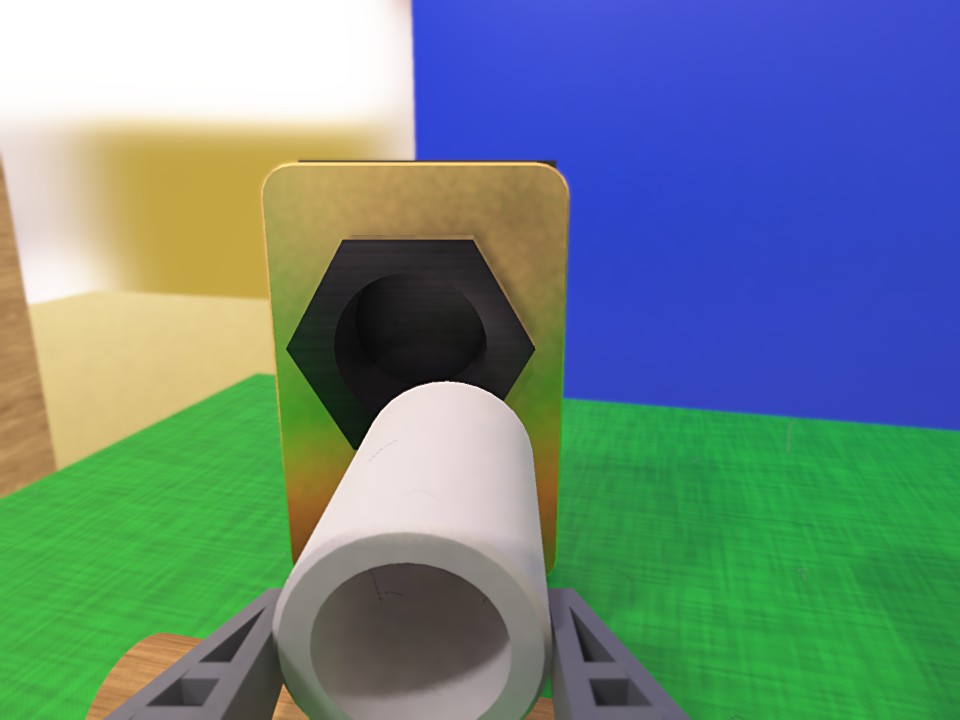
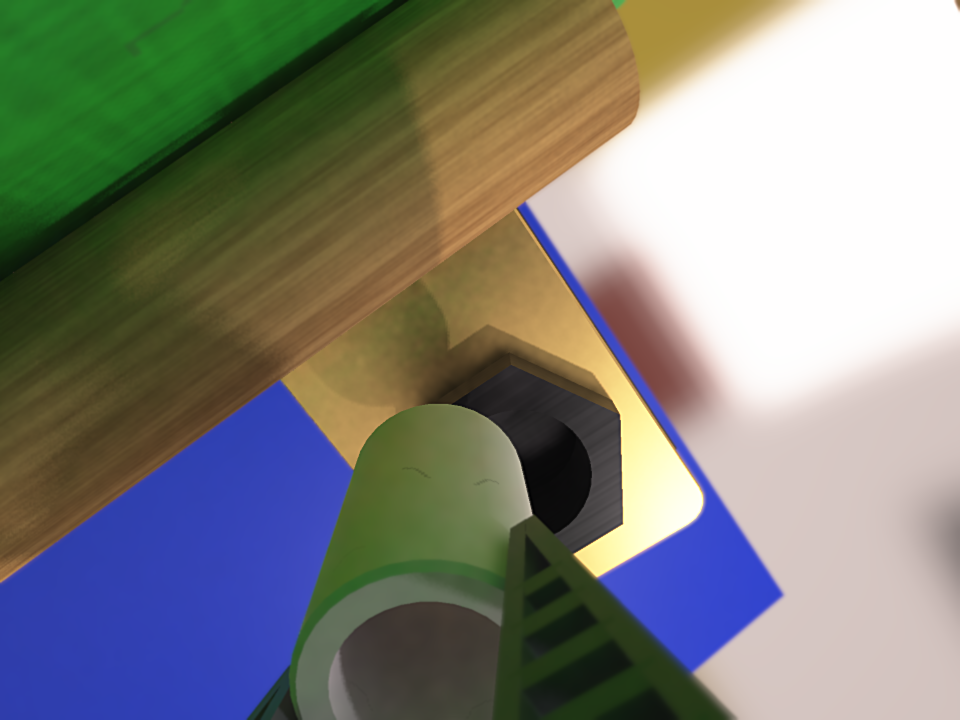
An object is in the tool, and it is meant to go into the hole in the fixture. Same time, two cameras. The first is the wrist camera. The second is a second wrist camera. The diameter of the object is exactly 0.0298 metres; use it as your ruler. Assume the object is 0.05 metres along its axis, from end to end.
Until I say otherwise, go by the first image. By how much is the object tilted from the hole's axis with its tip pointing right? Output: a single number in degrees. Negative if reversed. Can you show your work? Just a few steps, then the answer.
Tip at (448, 463)
50 mm back along its center line: (410, 652)
If it were straight, that would be at (426, 659)
The difference has a component of 17.6 px left
At about 9.54 px/mm, that's 17.6 / 9.54 = 1.8 mm
Its tail end leans asin(1.8 / 50) = 2° that way, so its tip points right
Answer: 2
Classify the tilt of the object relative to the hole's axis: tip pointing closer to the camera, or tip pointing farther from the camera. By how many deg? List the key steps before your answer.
If it were straight, the object would be seen about 24° from end-on
It's seen about 24° from end-on
Its tail end leans 24 - 24 = 0°
Answer: 0°
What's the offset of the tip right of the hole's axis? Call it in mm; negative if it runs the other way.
11.3
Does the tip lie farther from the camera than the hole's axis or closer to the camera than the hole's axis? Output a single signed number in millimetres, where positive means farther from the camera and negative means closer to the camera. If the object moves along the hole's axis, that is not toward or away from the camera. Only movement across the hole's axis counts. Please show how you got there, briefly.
The first image: tip at (448, 463), hole at (410, 349)
The second image: tip at (438, 483), hole at (519, 478)
Let g be the gap along the axis, d the offset away from the first image's camera, and s the offset to the right in the first image
s ≈ 11.3 mm
In the first image it looks 16.3 mm out along the axis: 0.27 g + 0.95 d - 0.15 s = 16.3
In the second image it looks -0.8 mm out along the axis: 0.43 g - 0.88 d + 0.22 s = -0.8
Solving: g = 19.7 mm, d = 13.3 mm
Answer: 13.3
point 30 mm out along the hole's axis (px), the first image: (391, 398)
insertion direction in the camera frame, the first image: [0.00, -0.27, 0.96]
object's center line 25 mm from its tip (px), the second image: (434, 560)
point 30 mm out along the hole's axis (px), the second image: (529, 557)
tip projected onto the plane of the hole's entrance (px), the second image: (444, 441)
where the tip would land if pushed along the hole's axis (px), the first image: (452, 423)
